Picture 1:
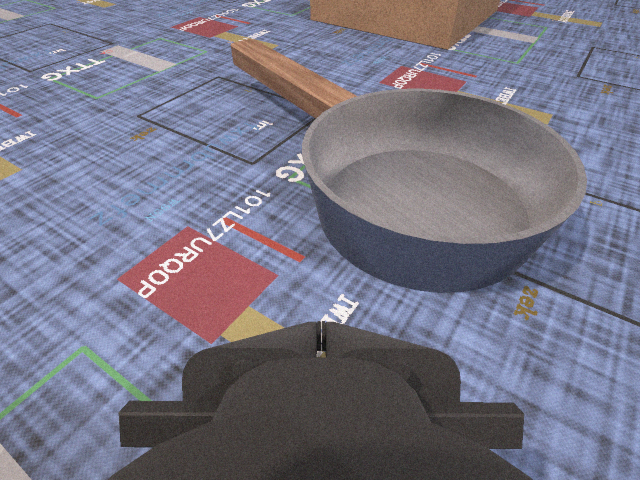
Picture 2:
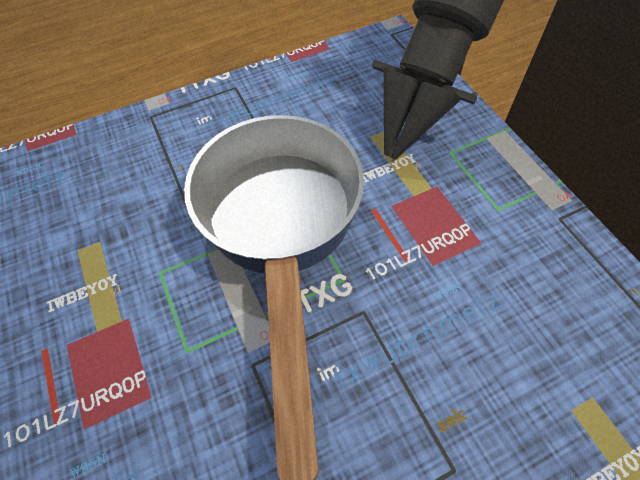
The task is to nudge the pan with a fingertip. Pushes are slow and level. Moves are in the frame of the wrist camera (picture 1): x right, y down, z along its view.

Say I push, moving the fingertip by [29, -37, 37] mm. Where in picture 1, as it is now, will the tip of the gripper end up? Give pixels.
[381, 236]

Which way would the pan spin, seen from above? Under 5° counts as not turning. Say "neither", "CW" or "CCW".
neither
